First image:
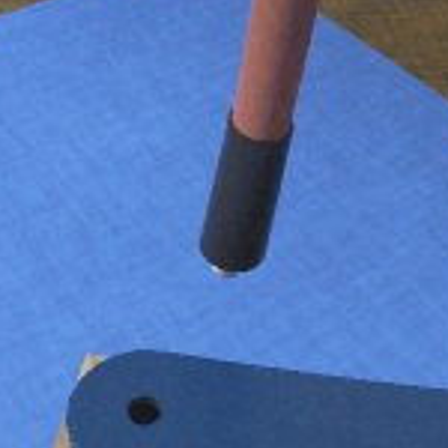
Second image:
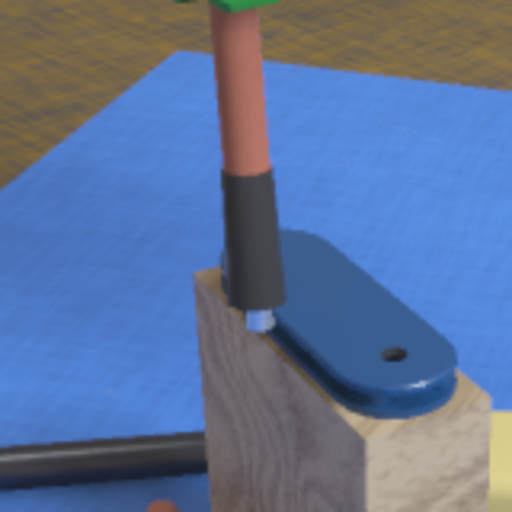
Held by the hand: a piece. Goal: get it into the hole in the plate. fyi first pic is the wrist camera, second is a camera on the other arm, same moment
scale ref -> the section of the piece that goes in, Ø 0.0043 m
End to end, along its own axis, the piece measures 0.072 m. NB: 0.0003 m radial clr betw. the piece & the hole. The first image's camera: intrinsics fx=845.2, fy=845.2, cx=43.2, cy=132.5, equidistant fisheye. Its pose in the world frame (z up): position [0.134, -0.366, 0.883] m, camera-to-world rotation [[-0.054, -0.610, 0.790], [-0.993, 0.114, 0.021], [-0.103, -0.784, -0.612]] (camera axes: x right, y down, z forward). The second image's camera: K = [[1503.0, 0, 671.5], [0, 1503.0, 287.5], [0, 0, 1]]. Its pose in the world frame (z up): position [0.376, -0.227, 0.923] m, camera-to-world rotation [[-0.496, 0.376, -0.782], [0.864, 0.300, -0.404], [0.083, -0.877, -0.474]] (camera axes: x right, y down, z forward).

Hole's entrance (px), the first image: (144, 410)
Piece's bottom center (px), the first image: (227, 267)
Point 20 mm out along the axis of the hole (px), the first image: (141, 320)
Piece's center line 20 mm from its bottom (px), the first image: (250, 167)
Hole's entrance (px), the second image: (394, 354)
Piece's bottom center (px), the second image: (260, 326)
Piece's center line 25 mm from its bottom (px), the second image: (248, 185)
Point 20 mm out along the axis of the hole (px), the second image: (393, 253)
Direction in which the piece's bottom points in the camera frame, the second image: [-0.03, 0.92, 0.38]
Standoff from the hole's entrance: 8.3 mm
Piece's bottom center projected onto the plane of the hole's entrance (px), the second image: (262, 368)
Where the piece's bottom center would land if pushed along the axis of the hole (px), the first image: (224, 304)
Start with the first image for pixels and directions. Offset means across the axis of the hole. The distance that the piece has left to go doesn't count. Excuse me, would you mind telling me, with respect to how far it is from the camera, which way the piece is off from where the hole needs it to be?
Too far from the camera
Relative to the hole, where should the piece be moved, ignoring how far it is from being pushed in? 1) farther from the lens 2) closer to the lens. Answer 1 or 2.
2
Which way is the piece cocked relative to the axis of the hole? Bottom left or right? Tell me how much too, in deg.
6° left
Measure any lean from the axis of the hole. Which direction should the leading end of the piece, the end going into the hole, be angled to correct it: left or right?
right
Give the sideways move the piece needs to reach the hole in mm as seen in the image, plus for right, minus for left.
-11.0 mm
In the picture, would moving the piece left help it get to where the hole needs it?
Yes
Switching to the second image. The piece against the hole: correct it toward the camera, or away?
away
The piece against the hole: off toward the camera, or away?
toward the camera
